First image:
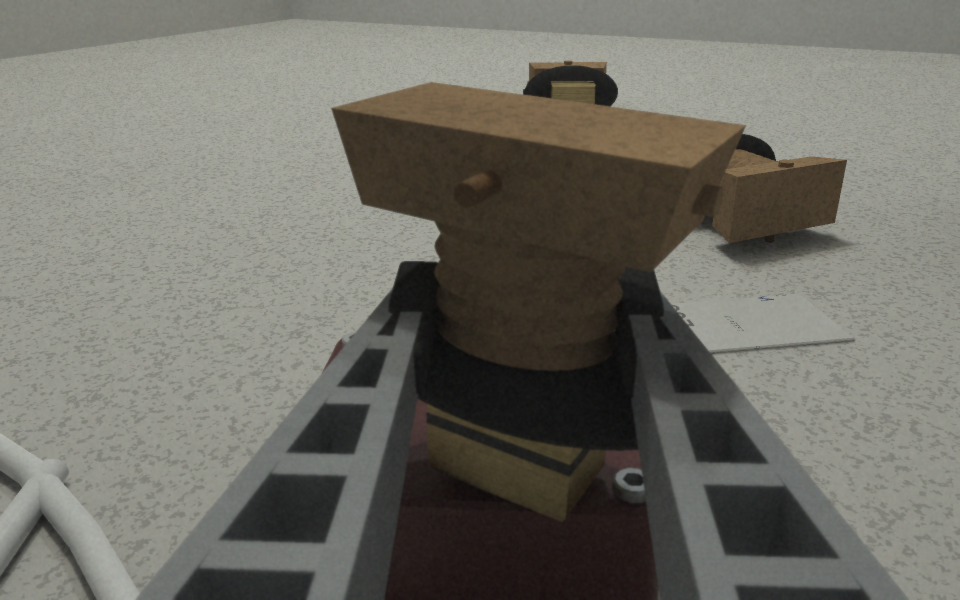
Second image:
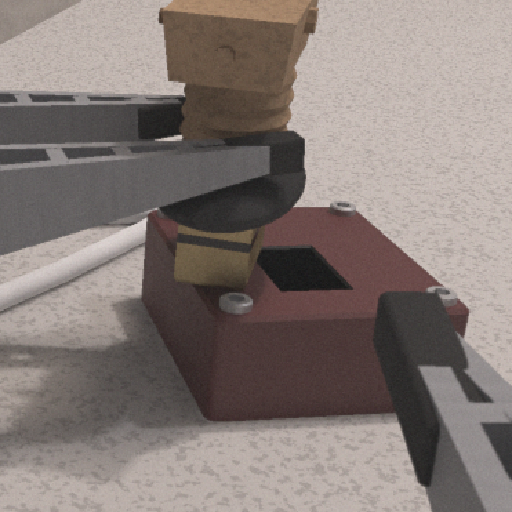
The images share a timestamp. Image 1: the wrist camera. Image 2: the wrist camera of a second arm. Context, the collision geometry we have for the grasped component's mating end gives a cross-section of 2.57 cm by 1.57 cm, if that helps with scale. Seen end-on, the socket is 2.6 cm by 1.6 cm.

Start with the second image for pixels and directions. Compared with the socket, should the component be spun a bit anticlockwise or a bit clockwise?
anticlockwise
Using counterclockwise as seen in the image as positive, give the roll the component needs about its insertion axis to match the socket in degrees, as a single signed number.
26
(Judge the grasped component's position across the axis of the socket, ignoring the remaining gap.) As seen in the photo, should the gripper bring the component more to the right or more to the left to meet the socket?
It should bring it more to the right.
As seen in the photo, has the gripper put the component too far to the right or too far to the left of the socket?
It has put it too far to the left.
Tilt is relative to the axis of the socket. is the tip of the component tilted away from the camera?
yes
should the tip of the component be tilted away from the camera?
no
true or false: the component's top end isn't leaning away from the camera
true
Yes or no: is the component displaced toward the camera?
Yes
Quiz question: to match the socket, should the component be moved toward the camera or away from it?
Away from it
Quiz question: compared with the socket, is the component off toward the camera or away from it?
Toward it
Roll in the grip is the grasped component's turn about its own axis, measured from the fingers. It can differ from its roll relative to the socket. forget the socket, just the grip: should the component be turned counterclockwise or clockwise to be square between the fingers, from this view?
counterclockwise
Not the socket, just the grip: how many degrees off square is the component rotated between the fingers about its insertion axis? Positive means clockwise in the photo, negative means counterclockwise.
27°
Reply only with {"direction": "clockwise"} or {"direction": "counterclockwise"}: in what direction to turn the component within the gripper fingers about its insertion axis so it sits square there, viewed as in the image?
{"direction": "counterclockwise"}
